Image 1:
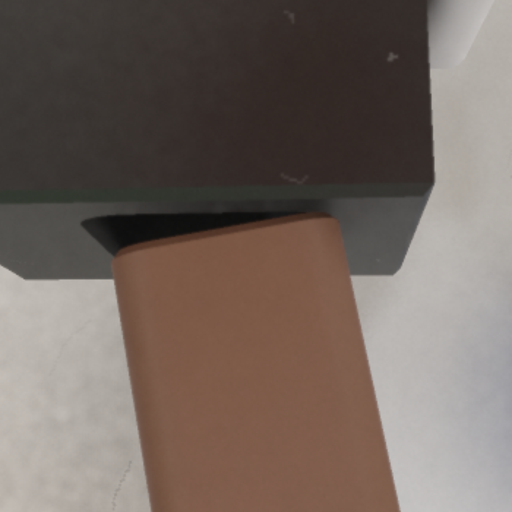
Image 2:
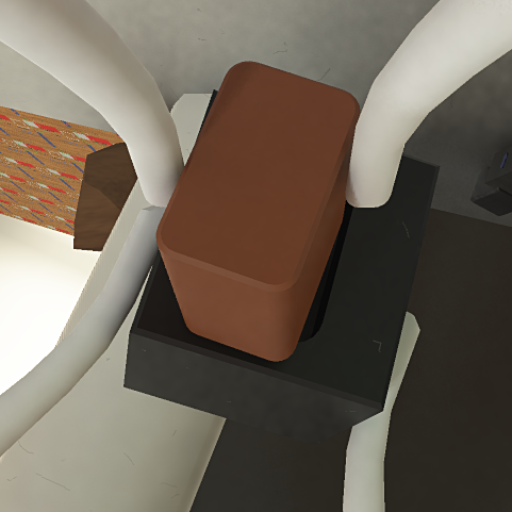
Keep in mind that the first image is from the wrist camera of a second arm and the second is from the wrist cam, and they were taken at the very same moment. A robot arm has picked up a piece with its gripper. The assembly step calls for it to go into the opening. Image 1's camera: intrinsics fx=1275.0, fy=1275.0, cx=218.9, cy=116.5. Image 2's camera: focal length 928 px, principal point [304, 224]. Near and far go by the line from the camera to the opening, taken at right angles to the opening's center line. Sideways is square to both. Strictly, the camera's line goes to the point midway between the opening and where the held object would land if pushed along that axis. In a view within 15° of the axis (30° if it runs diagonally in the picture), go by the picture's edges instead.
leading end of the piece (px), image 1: [223, 258]
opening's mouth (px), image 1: [219, 245]
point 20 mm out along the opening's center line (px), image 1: [220, 471]
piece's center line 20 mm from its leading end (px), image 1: [267, 494]
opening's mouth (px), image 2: [277, 238]
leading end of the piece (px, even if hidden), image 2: [265, 265]
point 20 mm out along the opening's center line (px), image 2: [301, 195]
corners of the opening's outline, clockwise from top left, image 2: [242, 133], [362, 173], [315, 350], [184, 309]
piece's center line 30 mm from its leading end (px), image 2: [262, 189]
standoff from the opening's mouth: 2.1 mm
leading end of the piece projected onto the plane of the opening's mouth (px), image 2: [263, 269]
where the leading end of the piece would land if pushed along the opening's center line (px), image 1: [223, 234]
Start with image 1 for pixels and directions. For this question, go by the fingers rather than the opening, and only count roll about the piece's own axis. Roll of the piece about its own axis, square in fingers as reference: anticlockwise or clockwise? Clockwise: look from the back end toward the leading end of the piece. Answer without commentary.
clockwise
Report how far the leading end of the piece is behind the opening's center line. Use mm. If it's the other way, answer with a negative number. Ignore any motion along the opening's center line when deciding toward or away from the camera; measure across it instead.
-5.8
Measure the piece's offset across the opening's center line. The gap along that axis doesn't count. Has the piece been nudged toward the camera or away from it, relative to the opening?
Toward it
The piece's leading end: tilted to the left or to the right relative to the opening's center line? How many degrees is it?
left, 10°
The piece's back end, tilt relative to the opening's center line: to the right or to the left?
right
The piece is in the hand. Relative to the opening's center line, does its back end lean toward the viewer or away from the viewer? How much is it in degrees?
toward, 1°
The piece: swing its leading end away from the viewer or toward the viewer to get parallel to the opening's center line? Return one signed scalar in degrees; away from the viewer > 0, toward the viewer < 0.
-1
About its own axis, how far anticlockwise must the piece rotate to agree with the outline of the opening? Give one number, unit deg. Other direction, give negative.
+5
